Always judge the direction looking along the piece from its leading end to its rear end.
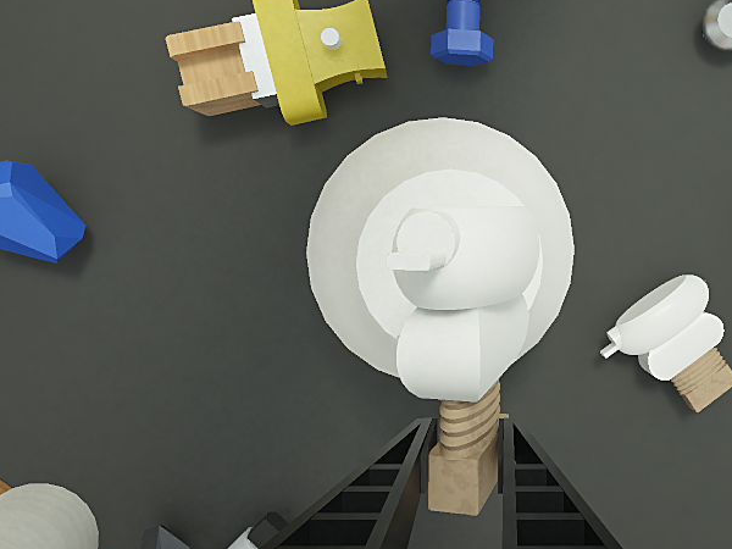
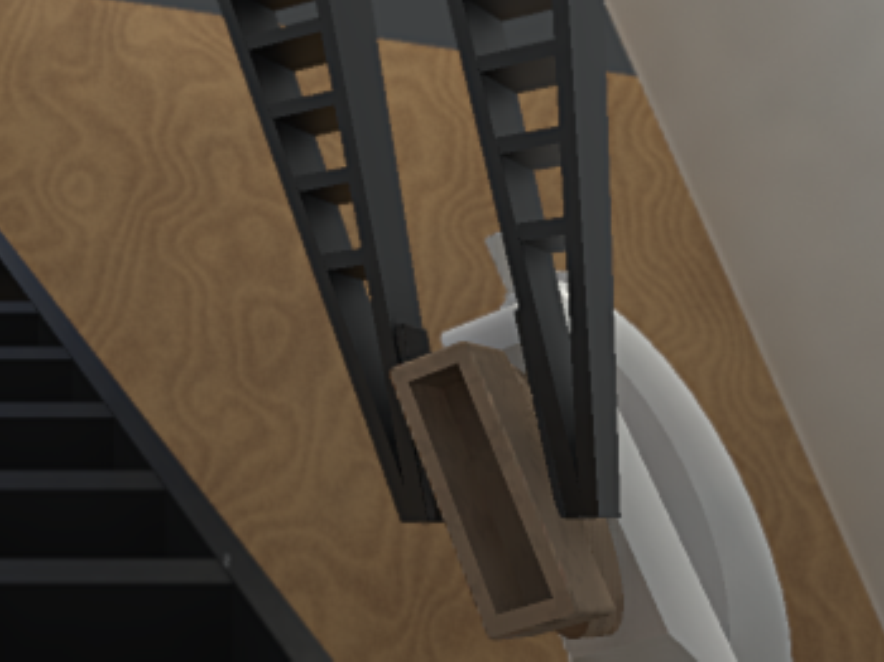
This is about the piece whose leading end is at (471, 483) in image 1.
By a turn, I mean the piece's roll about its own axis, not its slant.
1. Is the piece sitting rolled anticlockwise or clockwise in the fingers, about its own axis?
anticlockwise
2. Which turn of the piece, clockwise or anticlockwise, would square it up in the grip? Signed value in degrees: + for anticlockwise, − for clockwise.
-13
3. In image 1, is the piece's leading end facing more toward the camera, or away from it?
away
